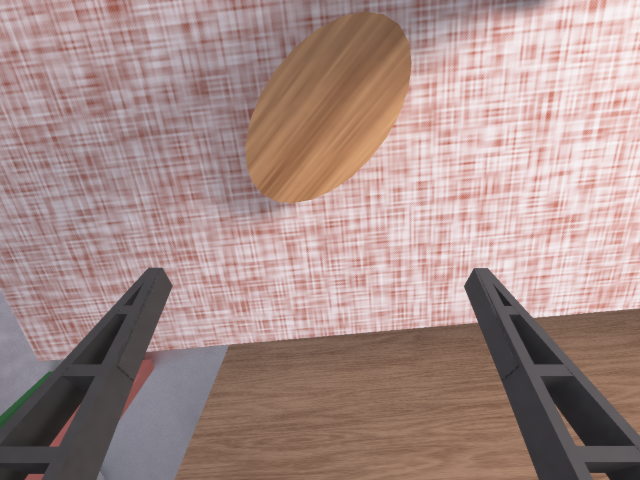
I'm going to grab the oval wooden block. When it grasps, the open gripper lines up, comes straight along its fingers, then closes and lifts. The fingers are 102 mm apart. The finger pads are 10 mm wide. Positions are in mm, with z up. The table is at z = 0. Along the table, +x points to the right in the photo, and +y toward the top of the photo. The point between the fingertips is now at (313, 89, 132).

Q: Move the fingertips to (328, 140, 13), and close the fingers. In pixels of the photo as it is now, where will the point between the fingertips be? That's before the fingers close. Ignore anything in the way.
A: (341, 119)

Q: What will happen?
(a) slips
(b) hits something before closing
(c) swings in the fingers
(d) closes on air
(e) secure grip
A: b

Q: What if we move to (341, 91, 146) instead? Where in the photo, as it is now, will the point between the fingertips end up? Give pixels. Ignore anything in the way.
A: (413, 291)

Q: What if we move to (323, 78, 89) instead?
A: (339, 255)

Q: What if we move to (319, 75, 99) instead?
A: (330, 269)

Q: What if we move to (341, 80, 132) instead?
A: (396, 299)
